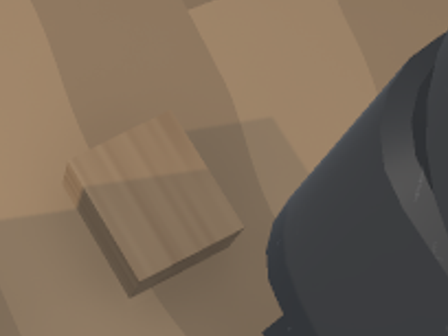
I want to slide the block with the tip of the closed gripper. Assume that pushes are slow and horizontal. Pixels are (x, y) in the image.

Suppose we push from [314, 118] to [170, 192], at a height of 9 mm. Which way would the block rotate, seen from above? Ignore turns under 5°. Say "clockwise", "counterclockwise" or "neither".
neither
